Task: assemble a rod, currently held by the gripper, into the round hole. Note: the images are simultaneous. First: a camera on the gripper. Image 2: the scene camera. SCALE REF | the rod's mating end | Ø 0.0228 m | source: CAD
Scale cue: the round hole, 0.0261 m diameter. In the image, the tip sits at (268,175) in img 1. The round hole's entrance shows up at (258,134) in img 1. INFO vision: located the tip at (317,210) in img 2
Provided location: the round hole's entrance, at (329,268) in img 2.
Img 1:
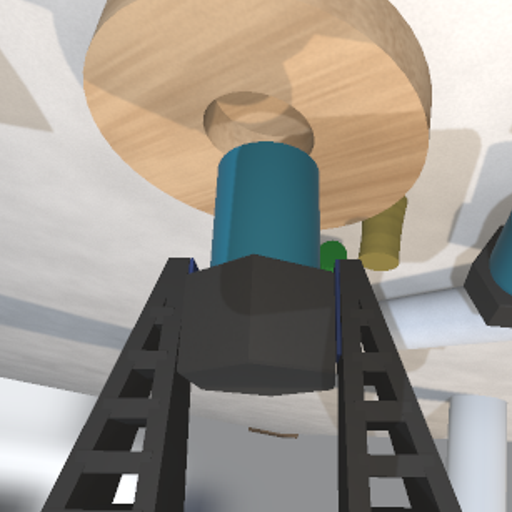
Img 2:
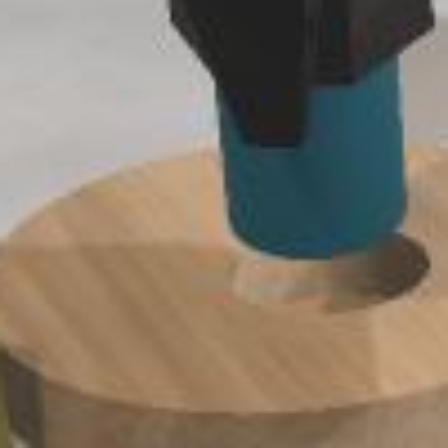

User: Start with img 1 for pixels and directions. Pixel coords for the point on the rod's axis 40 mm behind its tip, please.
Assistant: (262,347)
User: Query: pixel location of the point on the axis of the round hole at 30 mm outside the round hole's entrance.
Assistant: (233,250)
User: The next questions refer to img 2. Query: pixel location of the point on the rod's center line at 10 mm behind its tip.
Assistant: (312,145)
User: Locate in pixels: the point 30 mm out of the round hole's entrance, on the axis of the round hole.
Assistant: (316,59)
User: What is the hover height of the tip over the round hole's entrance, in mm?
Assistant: 10.6 mm
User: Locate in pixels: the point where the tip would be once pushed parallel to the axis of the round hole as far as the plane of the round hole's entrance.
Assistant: (322,282)
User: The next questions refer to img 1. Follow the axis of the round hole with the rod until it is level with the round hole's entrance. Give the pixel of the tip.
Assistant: (276,137)
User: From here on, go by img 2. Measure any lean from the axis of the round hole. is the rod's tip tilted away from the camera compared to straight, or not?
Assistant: yes
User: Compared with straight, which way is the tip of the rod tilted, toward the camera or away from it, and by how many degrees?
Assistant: Away from the camera, 8.2°
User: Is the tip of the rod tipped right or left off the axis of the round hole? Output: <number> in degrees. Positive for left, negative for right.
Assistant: -0.8
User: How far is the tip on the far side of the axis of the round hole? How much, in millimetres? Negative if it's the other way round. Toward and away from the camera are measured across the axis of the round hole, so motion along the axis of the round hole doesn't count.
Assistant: -4.1
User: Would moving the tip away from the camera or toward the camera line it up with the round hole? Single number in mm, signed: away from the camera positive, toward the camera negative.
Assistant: 4.1
